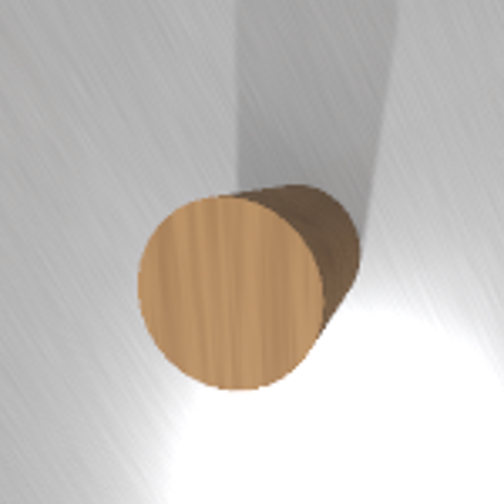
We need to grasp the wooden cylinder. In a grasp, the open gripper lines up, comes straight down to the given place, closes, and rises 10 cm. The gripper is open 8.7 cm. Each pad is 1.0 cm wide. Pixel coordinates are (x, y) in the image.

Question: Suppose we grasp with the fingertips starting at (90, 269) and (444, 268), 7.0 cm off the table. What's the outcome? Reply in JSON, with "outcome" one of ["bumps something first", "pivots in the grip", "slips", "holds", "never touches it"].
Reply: {"outcome": "holds"}
